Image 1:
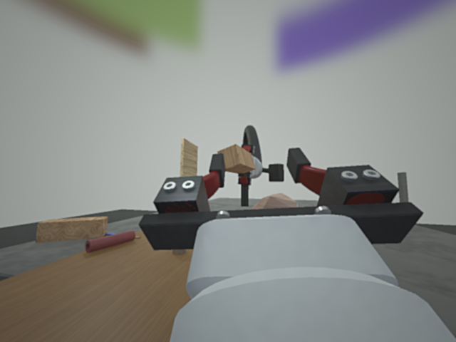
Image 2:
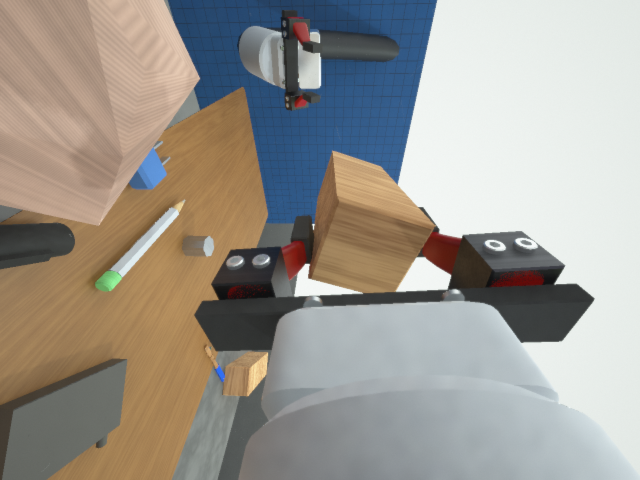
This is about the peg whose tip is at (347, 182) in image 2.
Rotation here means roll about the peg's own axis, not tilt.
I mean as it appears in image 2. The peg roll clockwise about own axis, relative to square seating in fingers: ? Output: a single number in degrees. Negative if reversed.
+23
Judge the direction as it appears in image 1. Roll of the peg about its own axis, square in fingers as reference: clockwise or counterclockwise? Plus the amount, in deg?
23° counterclockwise
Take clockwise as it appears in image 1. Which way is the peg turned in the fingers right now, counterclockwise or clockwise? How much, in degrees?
23° counterclockwise
